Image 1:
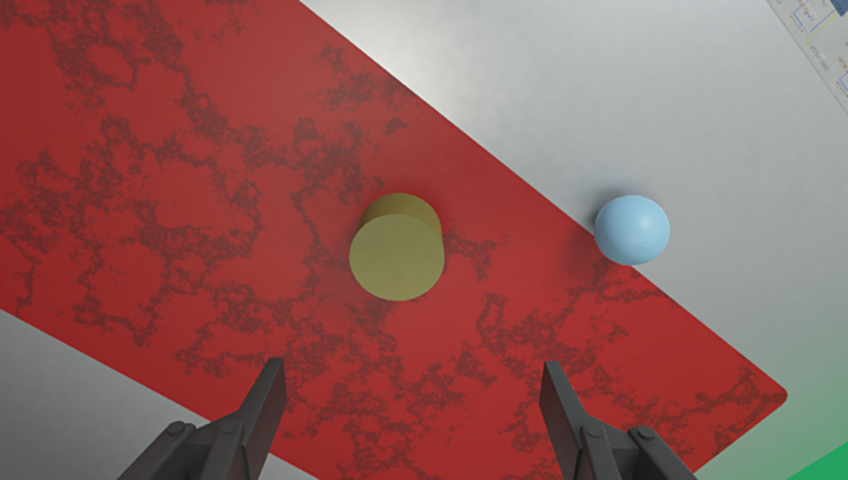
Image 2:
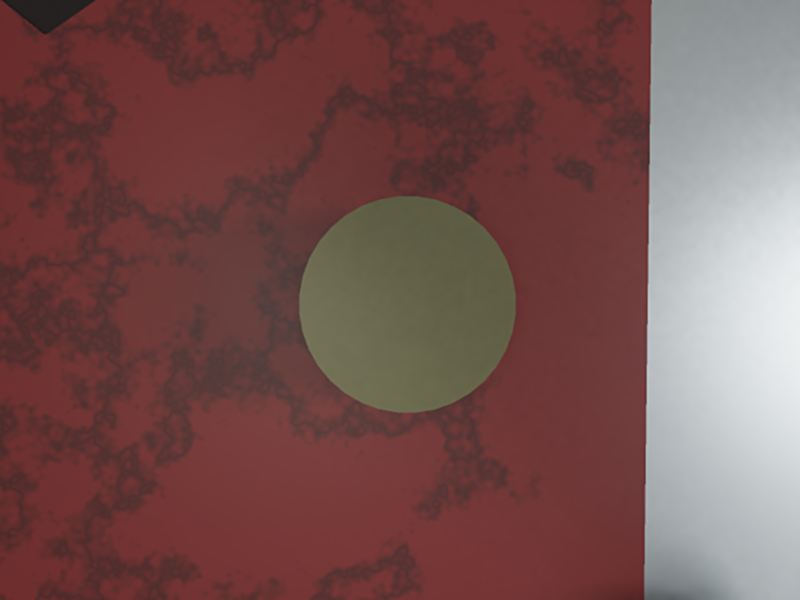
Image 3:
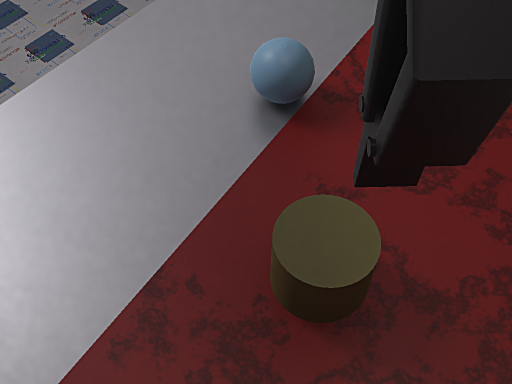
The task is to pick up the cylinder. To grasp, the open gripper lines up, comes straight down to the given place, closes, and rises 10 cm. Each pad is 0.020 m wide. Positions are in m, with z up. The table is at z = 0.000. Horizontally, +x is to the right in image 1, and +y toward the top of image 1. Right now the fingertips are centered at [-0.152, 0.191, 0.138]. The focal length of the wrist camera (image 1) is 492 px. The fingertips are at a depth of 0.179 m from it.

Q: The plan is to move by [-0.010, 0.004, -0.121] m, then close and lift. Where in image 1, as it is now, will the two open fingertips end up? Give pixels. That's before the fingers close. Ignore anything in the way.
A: [319, 242] and [477, 245]

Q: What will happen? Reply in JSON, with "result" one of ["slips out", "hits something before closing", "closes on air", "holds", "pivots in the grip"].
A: {"result": "holds"}
